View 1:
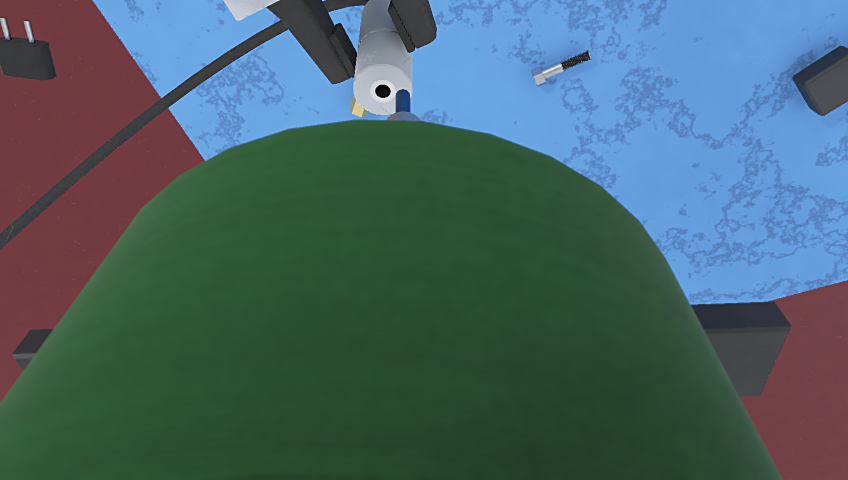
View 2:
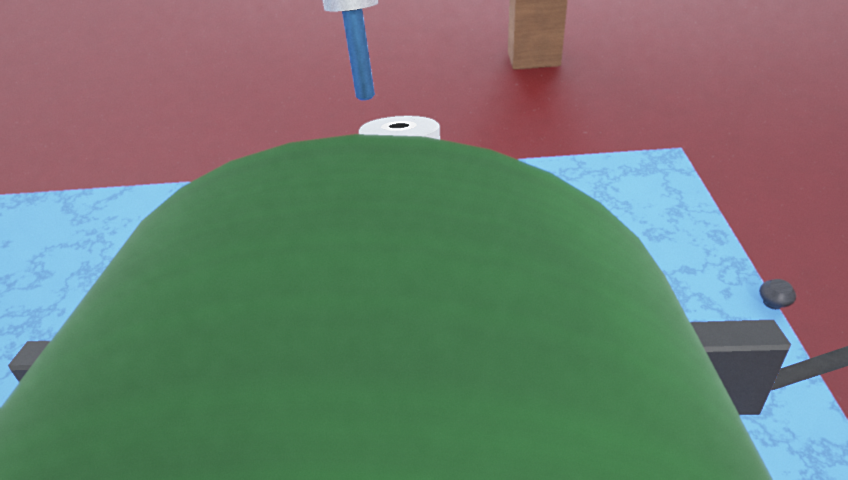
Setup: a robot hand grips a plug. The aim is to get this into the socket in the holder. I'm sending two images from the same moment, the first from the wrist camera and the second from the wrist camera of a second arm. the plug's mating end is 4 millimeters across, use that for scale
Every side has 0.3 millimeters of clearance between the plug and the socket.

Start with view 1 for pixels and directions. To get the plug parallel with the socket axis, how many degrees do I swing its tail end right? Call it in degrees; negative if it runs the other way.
-1
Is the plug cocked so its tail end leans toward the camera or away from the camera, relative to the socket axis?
Toward
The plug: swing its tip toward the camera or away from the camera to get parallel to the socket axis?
Toward
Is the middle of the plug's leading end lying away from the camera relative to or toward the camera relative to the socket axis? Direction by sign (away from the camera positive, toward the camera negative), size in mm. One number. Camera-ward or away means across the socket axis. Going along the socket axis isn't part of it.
-3.2
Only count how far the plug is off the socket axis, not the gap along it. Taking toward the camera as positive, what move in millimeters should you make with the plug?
-3.2 mm
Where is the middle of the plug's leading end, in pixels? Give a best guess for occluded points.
(402, 94)
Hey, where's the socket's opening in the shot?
(382, 91)
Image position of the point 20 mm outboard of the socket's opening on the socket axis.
(380, 134)
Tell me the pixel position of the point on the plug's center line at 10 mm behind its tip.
(403, 113)
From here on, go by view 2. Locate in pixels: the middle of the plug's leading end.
(365, 98)
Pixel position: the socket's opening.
(399, 125)
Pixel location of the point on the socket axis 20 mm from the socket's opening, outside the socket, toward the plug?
(391, 25)
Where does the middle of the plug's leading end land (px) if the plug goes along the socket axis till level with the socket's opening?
(368, 127)
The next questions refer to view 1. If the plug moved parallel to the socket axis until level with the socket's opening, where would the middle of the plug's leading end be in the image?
(403, 82)
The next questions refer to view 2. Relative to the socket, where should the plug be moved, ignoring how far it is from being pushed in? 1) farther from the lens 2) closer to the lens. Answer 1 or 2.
2
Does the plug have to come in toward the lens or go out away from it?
in
